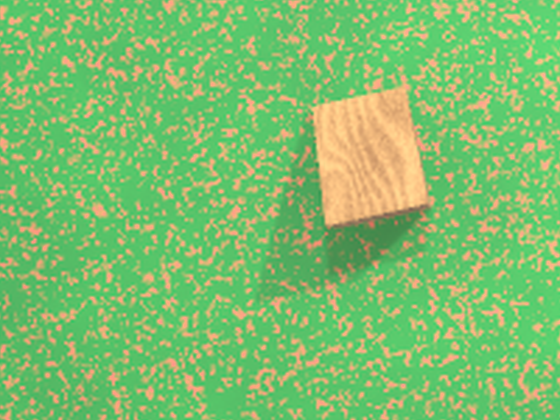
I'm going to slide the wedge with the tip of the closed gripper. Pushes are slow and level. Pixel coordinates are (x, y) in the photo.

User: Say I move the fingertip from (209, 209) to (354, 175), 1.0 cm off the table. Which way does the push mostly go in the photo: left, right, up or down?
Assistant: right

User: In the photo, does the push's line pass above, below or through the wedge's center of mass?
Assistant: Through it

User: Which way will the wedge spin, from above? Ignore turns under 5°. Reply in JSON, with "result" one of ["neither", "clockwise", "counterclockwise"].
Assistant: {"result": "neither"}
